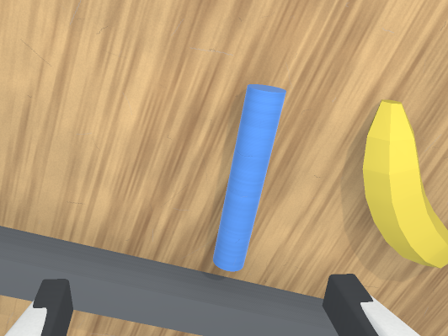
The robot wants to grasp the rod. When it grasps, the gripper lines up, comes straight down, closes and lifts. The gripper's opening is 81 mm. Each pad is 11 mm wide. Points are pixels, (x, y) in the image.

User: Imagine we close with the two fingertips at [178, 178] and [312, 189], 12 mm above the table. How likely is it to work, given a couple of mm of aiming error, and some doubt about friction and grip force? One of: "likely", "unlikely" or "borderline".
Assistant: borderline
